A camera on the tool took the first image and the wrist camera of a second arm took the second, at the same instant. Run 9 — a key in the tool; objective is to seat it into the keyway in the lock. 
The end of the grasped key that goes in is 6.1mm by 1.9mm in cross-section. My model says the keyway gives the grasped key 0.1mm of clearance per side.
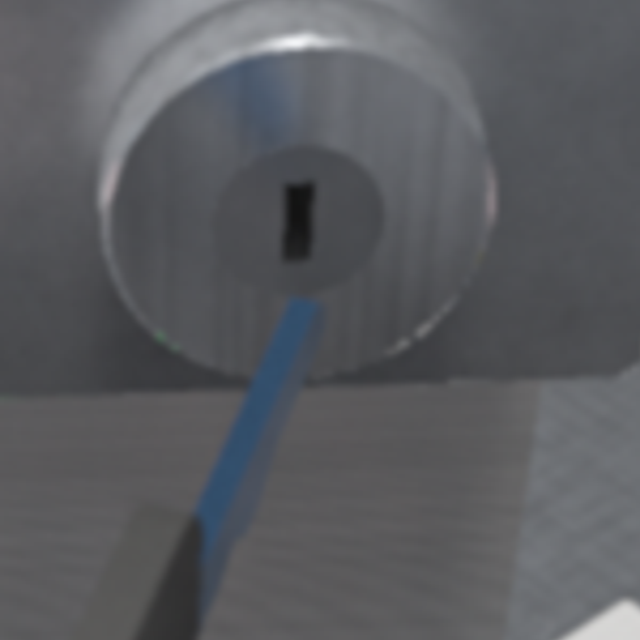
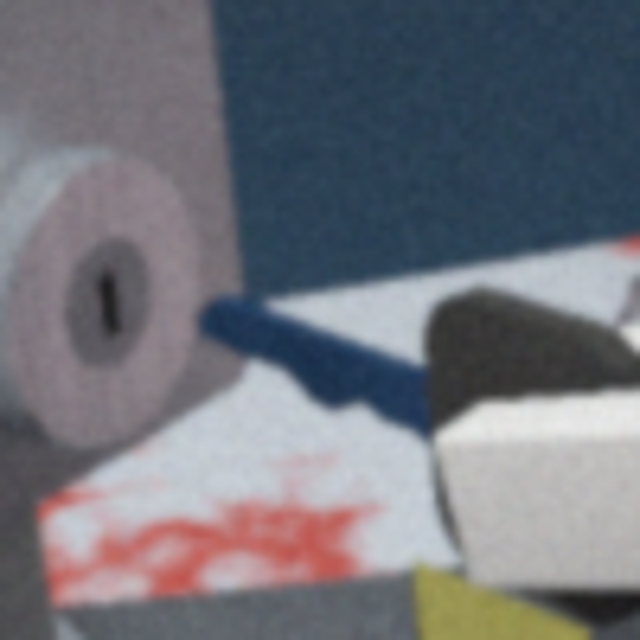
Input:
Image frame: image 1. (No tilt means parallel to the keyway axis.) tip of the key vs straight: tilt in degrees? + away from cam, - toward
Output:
+5°

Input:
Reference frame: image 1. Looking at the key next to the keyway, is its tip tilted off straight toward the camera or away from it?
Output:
Its tip is tilted off away from the camera.

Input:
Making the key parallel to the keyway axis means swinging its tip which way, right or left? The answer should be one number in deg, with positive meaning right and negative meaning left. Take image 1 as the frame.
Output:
-18

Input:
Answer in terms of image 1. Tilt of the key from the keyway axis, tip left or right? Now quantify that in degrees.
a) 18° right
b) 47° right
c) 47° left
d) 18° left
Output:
a
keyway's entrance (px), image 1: (298, 222)
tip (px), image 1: (312, 314)
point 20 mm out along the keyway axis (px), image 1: (324, 394)
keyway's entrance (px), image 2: (109, 303)
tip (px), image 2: (206, 321)
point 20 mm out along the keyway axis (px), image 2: (287, 335)
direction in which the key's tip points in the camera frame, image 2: [-0.52, -0.11, 0.84]
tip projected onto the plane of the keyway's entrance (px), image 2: (109, 303)
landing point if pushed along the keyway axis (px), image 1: (298, 222)
